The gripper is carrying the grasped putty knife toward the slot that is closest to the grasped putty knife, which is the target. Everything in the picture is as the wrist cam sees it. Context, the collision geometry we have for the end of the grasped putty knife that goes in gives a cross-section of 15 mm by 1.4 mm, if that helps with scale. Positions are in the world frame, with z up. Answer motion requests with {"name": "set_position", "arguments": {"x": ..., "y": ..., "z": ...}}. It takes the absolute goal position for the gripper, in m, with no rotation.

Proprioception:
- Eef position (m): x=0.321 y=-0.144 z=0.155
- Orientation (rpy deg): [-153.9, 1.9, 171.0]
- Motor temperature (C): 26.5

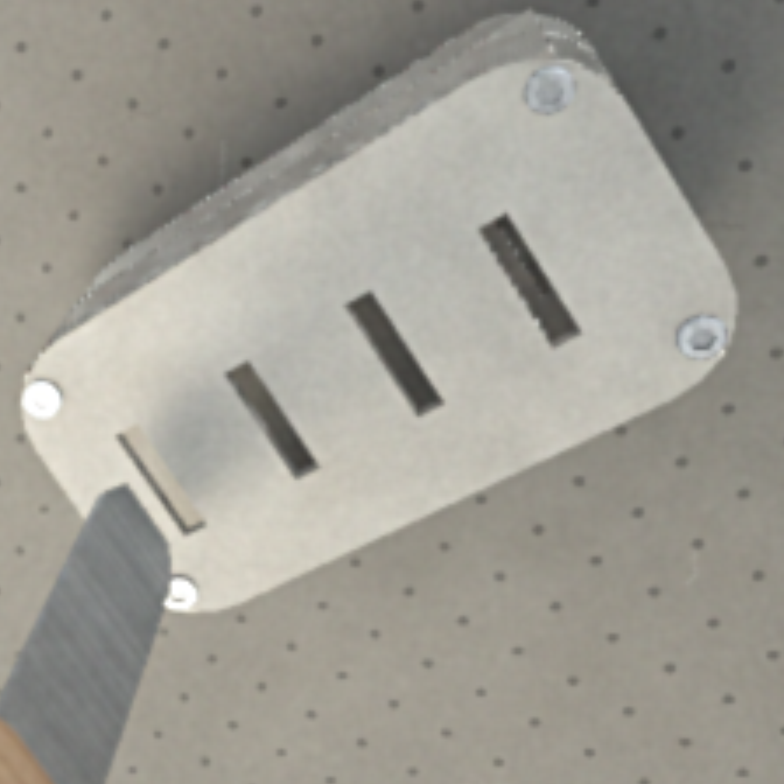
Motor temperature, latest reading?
26.5 C
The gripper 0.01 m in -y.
{"name": "set_position", "arguments": {"x": 0.321, "y": -0.154, "z": 0.155}}
